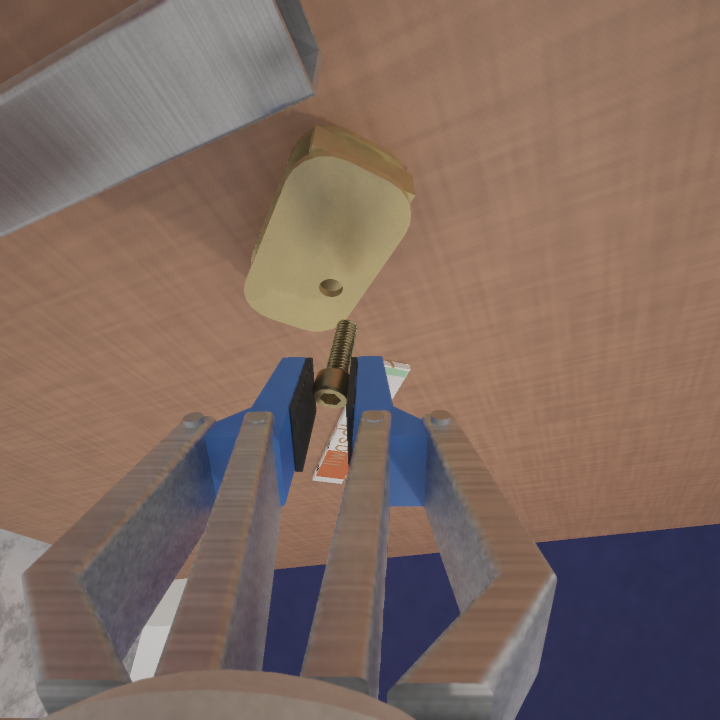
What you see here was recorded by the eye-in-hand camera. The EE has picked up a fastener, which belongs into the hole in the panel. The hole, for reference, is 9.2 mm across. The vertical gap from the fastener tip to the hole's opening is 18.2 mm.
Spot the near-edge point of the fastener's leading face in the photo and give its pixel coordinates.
(348, 319)
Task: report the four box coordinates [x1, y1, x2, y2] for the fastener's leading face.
[337, 318, 357, 333]
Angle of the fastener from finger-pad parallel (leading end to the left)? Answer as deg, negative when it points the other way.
-8.4
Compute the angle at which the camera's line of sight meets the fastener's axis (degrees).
48.1
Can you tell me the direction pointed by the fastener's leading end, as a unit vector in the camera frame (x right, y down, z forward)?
[0.15, -0.77, 0.61]
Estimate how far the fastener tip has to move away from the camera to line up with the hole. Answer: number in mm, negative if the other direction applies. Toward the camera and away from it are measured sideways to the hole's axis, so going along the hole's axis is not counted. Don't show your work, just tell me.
-1
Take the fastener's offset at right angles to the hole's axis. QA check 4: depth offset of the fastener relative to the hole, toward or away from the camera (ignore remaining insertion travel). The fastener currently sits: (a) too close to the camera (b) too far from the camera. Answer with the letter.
b
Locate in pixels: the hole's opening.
(331, 288)
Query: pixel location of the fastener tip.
(347, 326)
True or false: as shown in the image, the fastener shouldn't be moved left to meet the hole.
False
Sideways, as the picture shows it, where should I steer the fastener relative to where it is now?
Further left
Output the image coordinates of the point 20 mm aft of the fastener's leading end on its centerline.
(337, 369)
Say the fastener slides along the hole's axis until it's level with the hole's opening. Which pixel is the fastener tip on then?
(348, 292)
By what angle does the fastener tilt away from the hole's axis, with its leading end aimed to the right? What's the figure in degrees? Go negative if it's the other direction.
8.4
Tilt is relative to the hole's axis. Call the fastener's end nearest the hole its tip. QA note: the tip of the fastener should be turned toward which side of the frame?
Left
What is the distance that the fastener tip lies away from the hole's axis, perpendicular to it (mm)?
7
